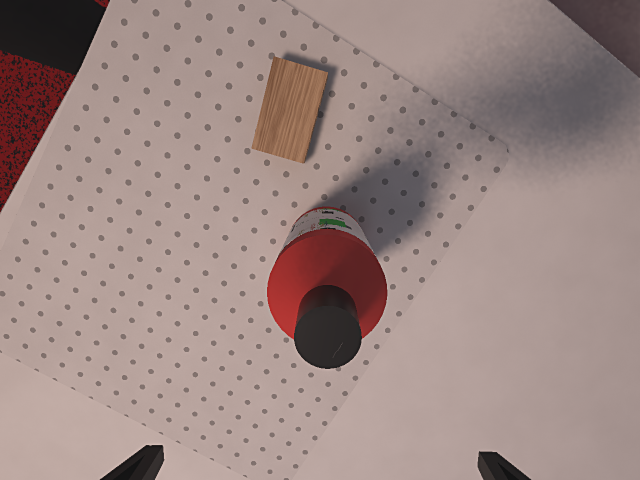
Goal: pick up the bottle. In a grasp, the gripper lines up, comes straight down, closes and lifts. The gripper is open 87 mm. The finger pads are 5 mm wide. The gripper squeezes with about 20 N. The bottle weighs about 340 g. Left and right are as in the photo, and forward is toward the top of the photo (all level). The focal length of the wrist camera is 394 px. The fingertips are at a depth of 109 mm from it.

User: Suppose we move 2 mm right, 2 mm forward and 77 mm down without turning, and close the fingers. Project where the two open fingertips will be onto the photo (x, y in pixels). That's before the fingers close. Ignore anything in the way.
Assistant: [234, 328] and [420, 331]

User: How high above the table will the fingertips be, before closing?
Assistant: 159 mm

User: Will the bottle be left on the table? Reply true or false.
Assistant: false

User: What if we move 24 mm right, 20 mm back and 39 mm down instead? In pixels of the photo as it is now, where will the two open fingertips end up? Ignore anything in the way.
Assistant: [270, 424] and [497, 428]
